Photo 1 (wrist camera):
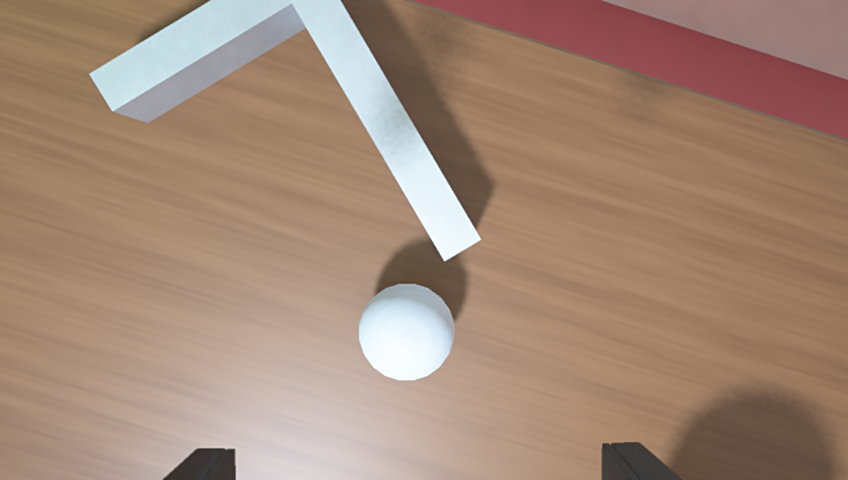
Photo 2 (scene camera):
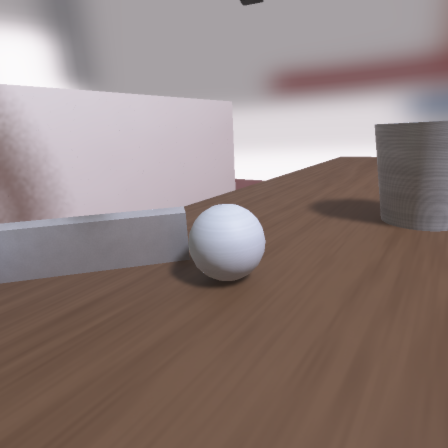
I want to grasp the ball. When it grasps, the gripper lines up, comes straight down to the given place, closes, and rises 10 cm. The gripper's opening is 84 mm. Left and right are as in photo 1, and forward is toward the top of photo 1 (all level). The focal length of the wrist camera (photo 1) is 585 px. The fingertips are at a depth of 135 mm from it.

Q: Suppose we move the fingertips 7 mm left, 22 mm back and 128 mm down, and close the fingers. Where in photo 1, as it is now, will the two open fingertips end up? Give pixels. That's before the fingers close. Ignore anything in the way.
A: (308, 394) and (495, 391)

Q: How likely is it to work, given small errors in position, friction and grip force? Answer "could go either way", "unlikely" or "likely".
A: unlikely
